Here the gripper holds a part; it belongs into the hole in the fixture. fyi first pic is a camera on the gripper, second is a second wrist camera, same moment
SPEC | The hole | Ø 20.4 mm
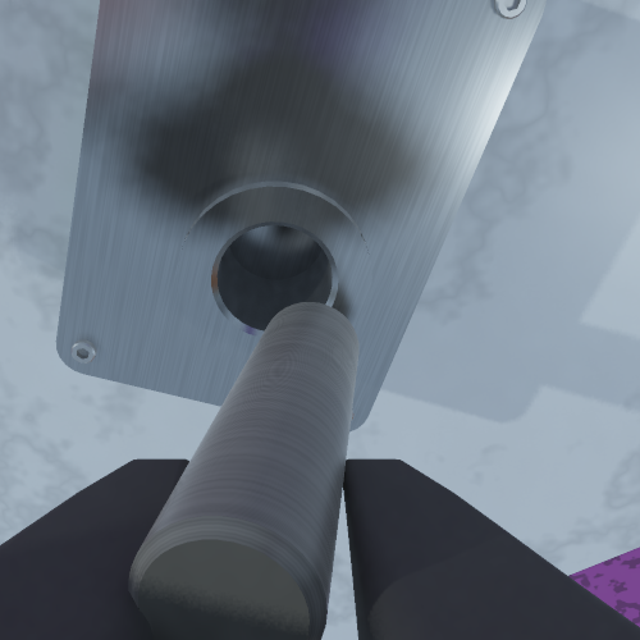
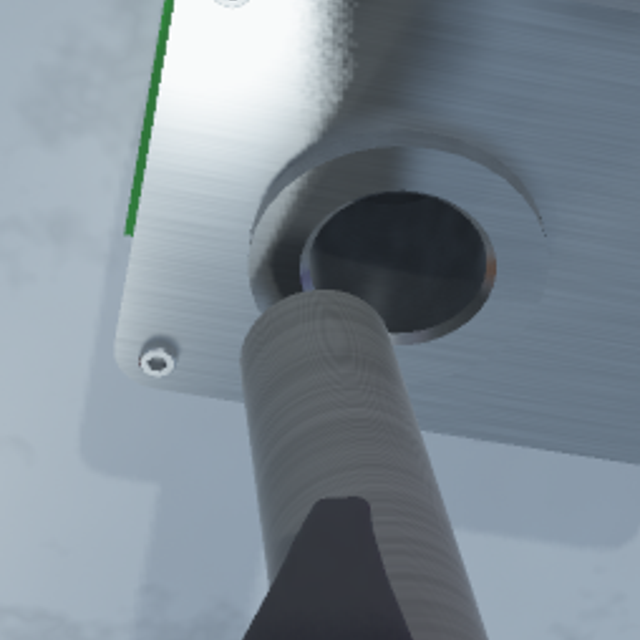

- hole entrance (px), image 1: (274, 283)
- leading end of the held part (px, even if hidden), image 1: (311, 346)
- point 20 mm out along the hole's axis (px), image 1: (273, 337)
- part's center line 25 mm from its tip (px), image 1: (292, 403)
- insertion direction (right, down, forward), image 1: [0.00, -0.51, 0.86]
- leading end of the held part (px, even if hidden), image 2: (314, 350)
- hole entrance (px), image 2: (398, 270)
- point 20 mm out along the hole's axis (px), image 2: (404, 405)
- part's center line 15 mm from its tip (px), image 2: (334, 436)
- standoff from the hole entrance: 5 mm
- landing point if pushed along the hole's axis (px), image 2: (315, 319)
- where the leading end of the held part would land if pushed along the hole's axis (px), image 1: (310, 333)
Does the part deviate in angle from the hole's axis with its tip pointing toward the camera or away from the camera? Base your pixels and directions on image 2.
away
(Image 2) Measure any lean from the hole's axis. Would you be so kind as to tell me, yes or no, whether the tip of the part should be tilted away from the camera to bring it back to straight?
No
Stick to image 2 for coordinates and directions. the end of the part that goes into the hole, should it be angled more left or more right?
right
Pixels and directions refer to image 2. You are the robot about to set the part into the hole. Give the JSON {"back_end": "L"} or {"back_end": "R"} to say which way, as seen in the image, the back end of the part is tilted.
{"back_end": "R"}
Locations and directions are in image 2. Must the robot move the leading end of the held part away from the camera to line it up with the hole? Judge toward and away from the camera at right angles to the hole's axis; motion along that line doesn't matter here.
no
